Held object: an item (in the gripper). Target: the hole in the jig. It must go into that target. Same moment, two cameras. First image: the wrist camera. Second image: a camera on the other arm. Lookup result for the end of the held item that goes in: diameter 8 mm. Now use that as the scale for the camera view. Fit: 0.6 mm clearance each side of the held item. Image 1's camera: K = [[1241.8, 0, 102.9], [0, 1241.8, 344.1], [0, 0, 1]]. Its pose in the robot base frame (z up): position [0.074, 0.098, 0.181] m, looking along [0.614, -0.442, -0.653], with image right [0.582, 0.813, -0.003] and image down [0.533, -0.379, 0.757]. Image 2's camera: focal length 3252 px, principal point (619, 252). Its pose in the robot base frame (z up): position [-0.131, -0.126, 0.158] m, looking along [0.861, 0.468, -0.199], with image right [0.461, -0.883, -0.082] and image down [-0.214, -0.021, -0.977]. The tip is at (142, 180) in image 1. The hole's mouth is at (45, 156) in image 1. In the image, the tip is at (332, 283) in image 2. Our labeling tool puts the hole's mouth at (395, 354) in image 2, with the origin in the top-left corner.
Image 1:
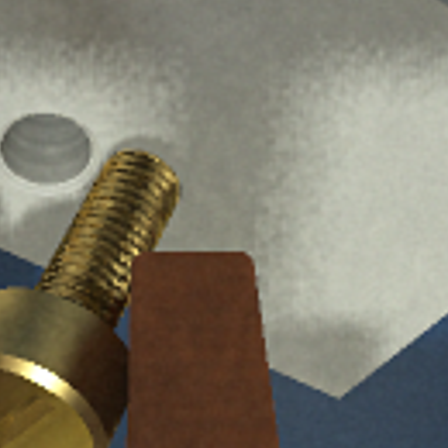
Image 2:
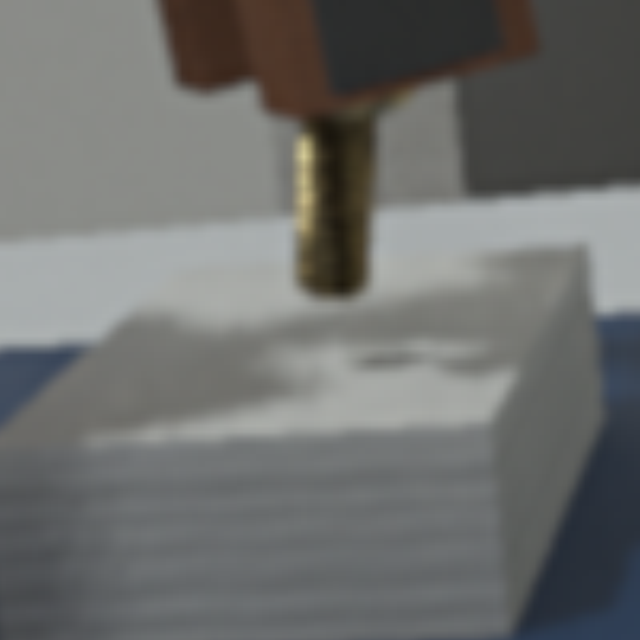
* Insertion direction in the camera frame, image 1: [0.00, -0.76, 0.65]
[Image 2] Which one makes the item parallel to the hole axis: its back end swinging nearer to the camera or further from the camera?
Further
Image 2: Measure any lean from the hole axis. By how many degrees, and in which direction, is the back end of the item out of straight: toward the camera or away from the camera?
19°, toward the camera
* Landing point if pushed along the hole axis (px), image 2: (338, 343)
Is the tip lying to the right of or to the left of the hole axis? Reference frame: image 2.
Left
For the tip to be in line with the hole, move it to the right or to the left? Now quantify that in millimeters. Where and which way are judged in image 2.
5.7 mm right
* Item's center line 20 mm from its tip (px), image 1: (65, 328)
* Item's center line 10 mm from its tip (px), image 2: (335, 197)
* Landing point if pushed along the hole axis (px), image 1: (141, 137)
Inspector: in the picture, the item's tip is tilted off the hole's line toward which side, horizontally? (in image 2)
Left
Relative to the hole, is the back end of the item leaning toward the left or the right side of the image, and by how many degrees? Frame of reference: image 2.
Toward the right side, 7 degrees
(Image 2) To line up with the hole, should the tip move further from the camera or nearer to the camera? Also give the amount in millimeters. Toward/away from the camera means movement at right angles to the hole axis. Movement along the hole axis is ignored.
8.0 mm nearer
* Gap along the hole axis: 6.3 mm
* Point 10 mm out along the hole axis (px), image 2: (385, 257)
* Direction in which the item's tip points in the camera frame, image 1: [0.35, -0.71, 0.61]
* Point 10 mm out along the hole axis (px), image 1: (42, 225)
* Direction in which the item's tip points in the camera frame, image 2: [-0.08, 0.87, 0.49]
